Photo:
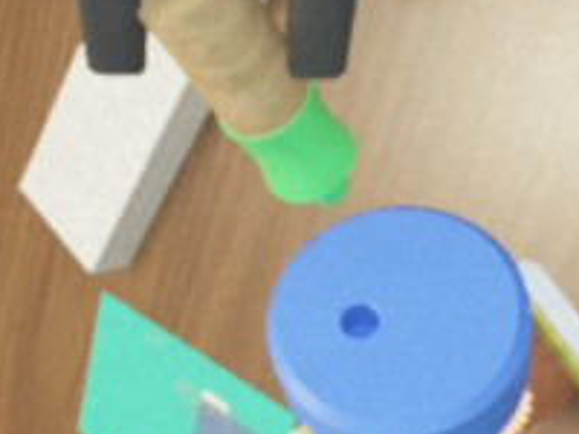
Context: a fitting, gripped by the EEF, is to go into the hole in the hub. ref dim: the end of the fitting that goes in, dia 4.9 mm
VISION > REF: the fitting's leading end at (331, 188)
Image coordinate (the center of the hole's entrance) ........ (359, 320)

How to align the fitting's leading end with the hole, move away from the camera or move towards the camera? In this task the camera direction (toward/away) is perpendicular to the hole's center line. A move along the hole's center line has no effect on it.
Towards
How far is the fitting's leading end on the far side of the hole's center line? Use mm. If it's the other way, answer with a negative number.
3.3
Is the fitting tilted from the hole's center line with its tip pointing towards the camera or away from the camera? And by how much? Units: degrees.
3° towards
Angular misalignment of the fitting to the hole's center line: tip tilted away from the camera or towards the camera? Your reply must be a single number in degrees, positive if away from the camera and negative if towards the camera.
-3
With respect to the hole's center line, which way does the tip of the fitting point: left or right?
Right
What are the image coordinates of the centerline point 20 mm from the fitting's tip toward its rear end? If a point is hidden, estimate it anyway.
(262, 92)
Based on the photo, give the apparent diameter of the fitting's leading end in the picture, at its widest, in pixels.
41
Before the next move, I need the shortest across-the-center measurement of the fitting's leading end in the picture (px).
31
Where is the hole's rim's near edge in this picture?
(363, 336)
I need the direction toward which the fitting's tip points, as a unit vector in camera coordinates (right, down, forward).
[0.42, 0.43, 0.80]
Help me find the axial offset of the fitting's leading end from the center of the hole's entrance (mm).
28.8
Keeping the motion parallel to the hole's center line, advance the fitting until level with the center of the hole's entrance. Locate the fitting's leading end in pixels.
(358, 299)
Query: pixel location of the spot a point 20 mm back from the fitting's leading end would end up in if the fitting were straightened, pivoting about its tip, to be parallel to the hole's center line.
(305, 85)
